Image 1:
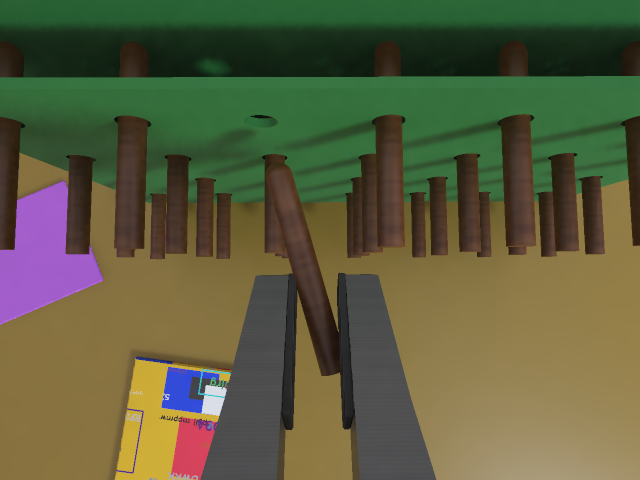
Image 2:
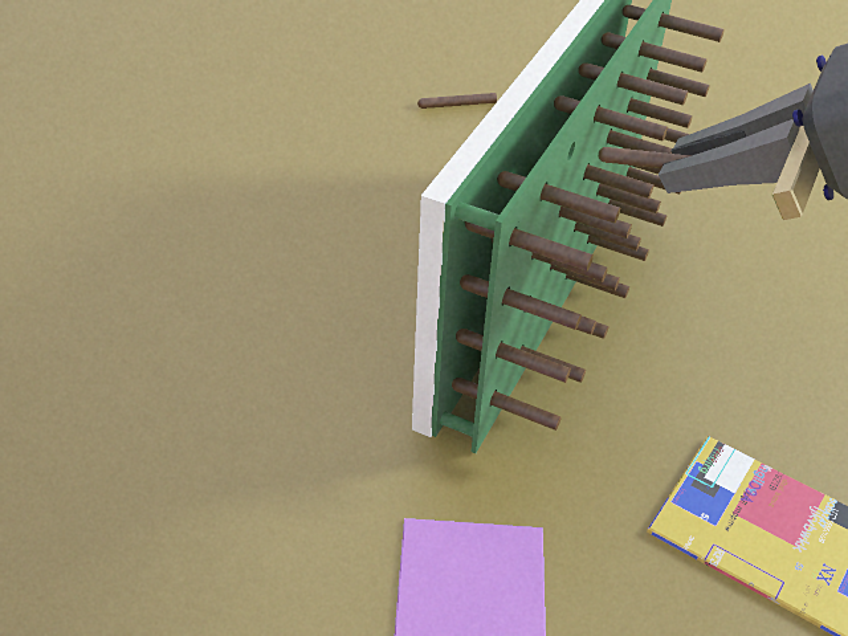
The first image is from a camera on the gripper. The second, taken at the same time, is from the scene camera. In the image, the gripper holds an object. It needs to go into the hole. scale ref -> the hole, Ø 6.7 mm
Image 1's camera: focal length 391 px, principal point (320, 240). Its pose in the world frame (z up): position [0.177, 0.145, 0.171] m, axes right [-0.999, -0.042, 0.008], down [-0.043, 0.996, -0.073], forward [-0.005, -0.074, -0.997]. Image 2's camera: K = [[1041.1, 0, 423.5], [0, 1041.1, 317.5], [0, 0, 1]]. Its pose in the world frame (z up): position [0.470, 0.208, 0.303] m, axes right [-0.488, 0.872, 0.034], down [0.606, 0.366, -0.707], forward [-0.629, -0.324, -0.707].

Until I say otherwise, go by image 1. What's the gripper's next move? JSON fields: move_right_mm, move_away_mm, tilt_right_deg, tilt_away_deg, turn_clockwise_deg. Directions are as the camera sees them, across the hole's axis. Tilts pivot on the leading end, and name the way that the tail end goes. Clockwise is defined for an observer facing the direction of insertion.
{"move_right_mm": -2.9, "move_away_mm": 0.3, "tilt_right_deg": -15, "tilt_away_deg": 4, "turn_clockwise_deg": 0}
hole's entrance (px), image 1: (261, 121)
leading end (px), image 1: (275, 163)
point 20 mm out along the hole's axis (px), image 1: (260, 221)
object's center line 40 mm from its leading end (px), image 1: (332, 364)
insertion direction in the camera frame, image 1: [-0.01, -1.00, 0.07]
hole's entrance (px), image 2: (571, 151)
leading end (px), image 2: (598, 153)
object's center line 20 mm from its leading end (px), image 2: (657, 160)
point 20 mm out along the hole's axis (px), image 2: (627, 168)
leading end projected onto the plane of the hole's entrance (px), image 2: (574, 146)
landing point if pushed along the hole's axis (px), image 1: (275, 121)
